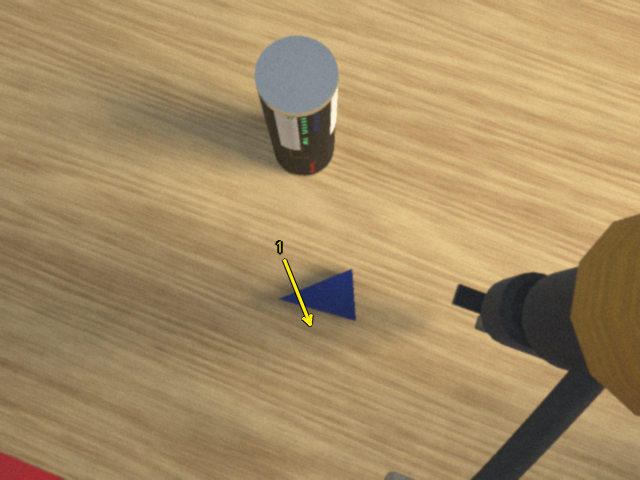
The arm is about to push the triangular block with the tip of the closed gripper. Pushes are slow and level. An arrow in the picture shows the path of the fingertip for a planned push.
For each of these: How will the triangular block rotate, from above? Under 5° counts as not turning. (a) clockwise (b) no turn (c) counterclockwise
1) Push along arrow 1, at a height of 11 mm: c
